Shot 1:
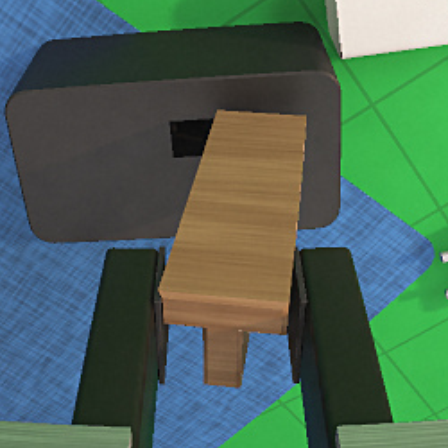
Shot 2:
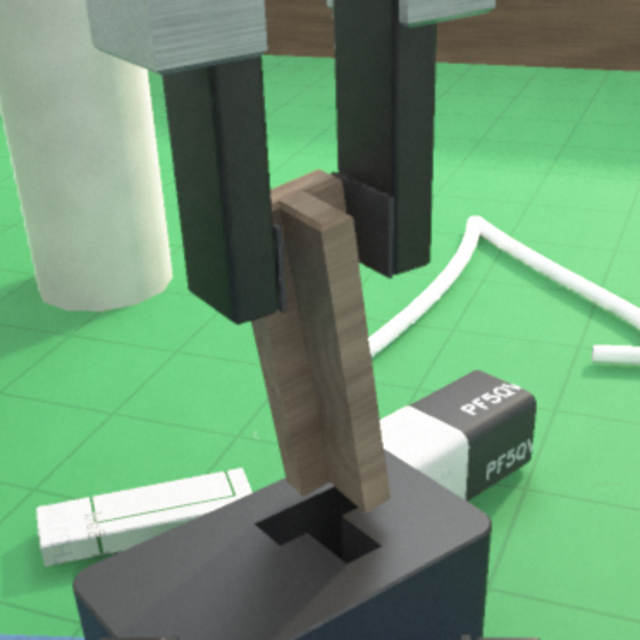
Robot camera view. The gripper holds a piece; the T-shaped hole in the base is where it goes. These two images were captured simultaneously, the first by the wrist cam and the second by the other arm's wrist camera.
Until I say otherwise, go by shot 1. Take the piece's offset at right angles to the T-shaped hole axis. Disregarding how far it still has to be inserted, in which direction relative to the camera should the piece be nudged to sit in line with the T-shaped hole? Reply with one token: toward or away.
away
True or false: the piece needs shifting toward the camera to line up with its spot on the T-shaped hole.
False
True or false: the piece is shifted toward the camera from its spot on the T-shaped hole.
True
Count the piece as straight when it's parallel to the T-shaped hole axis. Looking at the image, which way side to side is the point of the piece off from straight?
Right
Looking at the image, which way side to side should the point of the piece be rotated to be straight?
Left
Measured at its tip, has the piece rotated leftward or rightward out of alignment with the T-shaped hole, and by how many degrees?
Rightward, 9°
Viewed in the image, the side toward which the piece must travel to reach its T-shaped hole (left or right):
Left
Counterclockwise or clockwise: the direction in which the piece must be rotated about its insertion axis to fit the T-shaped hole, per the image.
counterclockwise
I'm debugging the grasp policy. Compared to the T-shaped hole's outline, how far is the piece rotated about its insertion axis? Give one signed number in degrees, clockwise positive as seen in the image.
4°
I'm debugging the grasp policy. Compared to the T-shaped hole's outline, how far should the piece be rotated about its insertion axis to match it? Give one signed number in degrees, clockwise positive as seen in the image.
-4°
